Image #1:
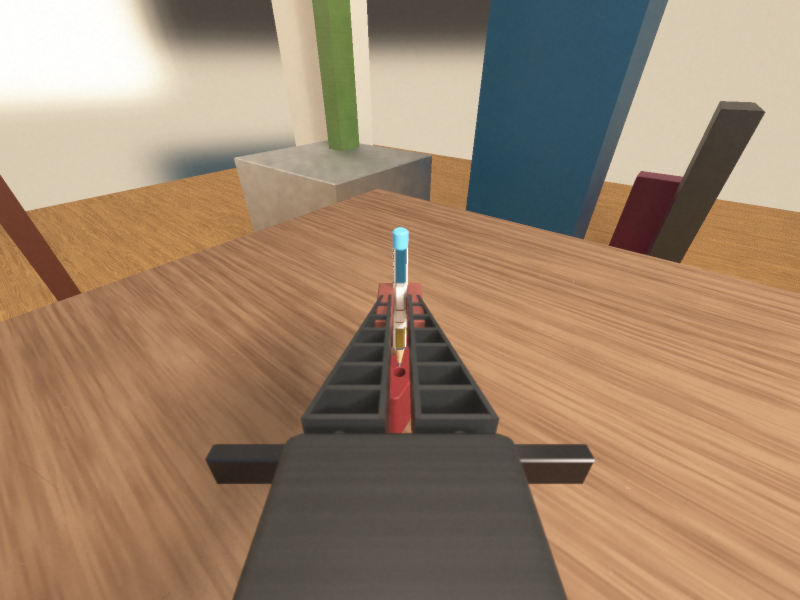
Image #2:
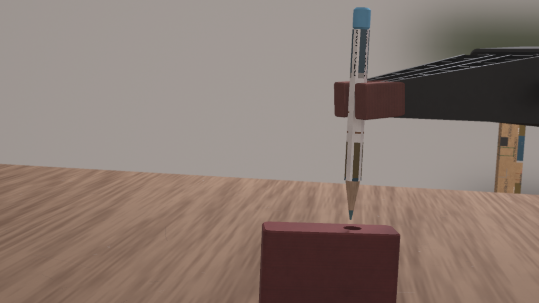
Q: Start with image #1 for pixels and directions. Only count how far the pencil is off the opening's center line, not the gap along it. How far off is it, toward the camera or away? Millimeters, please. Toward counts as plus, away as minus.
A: -1.3 mm
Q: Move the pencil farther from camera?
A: No
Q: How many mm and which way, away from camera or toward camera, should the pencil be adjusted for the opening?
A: 1.3 mm toward the camera.
